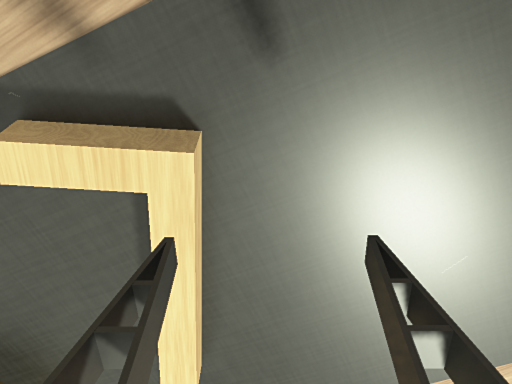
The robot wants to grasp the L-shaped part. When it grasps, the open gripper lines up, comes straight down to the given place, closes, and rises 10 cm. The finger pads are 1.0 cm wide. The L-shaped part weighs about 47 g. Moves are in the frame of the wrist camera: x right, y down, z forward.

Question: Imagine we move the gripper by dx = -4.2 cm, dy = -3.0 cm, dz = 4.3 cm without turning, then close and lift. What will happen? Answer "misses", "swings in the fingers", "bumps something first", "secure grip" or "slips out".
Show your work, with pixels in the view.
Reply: Open fingertips: (89, 161) and (232, 159)
Their height above the table: 1.4 cm
Way in: a finger hits the L-shaped part at (79, 158).
Answer: bumps something first
